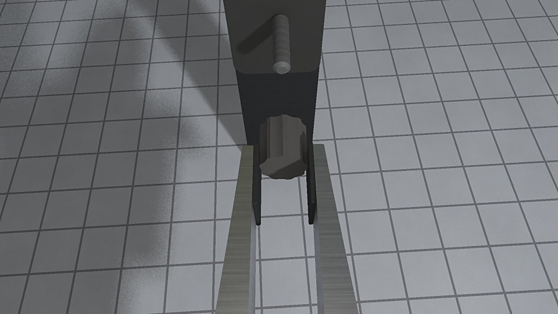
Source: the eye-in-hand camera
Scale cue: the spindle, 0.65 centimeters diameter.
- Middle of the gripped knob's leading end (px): [282, 127]
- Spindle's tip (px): [281, 70]
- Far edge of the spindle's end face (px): [281, 74]
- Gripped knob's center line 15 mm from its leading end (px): [283, 165]
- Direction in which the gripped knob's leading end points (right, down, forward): [-0.01, -0.87, 0.50]
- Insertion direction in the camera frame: [-0.01, -0.87, 0.50]
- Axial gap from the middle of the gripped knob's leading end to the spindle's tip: 2.41 cm
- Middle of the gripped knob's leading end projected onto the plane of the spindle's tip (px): [281, 75]
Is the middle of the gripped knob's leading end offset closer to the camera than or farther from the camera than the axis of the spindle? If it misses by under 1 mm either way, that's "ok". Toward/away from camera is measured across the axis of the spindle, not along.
Farther
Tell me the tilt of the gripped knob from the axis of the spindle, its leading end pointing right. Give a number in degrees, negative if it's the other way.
0
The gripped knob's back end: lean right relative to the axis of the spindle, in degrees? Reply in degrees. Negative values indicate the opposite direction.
0
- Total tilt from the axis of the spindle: 0°
